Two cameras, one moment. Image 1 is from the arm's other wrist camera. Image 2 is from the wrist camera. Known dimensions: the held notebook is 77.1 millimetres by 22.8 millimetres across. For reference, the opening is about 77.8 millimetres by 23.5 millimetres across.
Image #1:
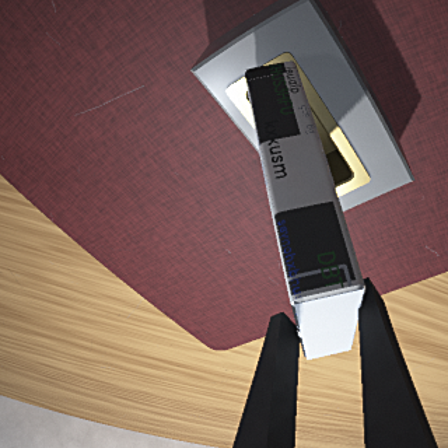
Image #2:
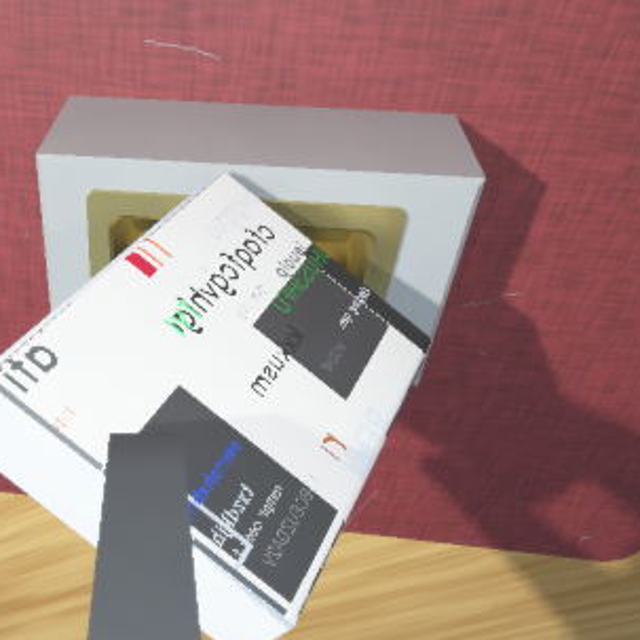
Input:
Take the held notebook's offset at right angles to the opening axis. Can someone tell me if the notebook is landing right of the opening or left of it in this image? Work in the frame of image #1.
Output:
It's landing left of it.

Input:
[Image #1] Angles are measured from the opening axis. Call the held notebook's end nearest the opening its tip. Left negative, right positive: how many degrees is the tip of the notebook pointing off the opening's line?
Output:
-12°

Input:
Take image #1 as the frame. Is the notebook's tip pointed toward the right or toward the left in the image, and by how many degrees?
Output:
Toward the left, 12°

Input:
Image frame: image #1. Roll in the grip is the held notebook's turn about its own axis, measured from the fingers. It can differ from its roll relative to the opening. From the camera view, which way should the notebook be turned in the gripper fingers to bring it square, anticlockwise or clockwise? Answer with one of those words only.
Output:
anticlockwise

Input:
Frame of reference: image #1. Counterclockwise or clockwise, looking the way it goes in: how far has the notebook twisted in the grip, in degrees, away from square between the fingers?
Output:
clockwise, 26 degrees

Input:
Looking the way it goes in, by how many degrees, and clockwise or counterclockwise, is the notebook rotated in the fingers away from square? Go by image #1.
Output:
It's rotated 26° clockwise away from square.

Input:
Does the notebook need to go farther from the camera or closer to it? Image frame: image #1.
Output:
Farther from the camera, by 15.2 mm.

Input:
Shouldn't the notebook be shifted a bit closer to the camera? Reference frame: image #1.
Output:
No

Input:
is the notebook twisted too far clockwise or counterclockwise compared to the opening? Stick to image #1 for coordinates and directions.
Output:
clockwise

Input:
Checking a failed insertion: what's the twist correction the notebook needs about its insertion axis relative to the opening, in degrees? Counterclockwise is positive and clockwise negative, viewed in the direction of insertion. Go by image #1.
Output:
26°

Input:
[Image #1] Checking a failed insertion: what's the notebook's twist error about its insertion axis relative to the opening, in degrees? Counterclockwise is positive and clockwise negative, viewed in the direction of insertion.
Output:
-26°

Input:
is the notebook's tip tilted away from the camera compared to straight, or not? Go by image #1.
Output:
no
